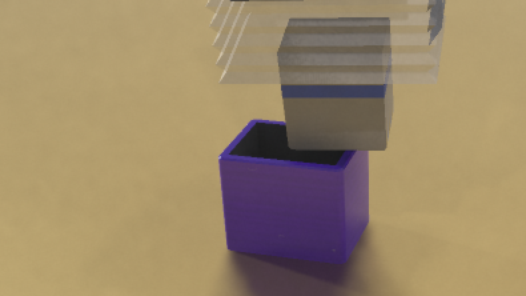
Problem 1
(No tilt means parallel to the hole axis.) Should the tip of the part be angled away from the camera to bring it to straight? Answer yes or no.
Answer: no

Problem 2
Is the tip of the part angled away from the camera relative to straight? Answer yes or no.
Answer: yes

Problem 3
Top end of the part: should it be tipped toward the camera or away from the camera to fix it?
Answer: away

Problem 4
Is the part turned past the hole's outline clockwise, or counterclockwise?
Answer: counterclockwise

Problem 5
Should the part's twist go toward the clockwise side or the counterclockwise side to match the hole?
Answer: clockwise

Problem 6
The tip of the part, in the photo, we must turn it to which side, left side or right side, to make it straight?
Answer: left

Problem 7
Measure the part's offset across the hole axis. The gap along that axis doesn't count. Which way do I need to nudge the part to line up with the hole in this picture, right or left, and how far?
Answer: Left, 10.3 mm

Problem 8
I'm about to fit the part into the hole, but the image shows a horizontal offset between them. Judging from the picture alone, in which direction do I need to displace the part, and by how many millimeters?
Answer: Left, 10.3 mm.

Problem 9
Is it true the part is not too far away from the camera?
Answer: No
